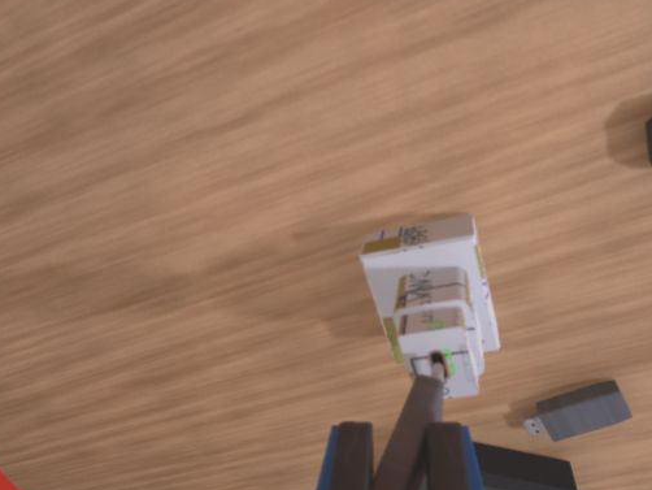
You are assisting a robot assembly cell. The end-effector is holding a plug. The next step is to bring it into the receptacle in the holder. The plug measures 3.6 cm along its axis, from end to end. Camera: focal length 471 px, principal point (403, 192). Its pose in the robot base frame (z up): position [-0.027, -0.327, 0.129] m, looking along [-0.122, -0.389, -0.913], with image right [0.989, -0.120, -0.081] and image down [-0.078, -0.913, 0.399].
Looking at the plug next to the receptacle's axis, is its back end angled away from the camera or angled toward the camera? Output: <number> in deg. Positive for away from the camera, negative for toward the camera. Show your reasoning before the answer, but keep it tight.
If it were straight, the plug would be seen about 45° from end-on
It's seen about 50° from end-on
Its back end leans 50 - 45 = 5° away from the camera, so its tip points toward the camera
So: 5
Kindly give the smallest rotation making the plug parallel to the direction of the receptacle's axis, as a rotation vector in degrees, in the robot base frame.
[-2, 16, 0]
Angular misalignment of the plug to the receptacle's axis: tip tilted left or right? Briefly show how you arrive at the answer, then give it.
Tip at (438, 374)
20 mm back along its center line: (411, 447)
If it were straight, that would be at (437, 447)
The difference has a component of 26.1 px left
At about 4.83 px/mm, that's 26.1 / 4.83 = 5.4 mm
Its back end leans asin(5.4 / 20) = 16° that way, so its tip points right
So: Right
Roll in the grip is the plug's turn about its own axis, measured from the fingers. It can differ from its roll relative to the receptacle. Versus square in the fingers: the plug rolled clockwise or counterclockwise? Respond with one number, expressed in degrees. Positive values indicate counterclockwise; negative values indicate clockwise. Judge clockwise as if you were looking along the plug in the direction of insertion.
1
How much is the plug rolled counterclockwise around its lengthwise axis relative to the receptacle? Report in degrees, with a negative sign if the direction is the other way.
-15
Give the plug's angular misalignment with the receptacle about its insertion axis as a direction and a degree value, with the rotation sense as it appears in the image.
clockwise 15 deg
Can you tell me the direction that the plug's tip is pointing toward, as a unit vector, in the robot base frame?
[0.28, 0.04, -0.96]
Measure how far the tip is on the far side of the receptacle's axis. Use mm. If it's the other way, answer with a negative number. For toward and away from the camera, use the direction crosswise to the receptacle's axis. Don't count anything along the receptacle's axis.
-0.1
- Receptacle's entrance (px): (439, 366)
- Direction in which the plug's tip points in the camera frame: [0.35, -0.44, 0.83]
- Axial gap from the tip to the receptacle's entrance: 3.0 mm
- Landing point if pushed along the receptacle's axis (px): (439, 365)
